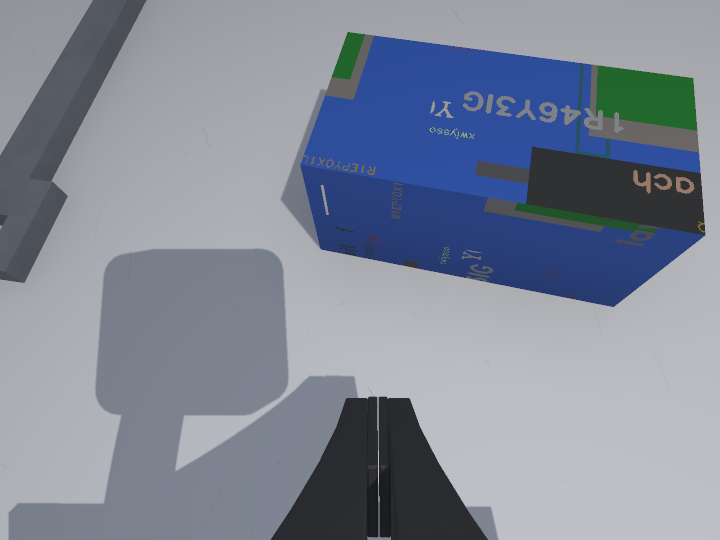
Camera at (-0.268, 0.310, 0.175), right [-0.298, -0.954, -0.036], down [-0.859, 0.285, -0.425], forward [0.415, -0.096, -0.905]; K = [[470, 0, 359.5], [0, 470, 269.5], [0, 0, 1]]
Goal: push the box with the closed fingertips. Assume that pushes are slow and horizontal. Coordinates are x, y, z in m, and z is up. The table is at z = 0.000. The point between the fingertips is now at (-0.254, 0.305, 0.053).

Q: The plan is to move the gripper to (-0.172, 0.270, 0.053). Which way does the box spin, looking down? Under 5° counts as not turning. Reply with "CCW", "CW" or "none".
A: CW
